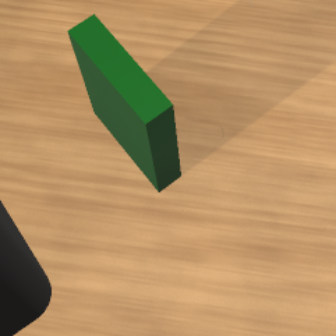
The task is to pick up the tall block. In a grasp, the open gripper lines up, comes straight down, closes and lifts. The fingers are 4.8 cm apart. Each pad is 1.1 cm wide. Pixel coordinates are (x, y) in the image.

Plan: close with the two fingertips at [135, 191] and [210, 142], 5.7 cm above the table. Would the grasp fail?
Yes.
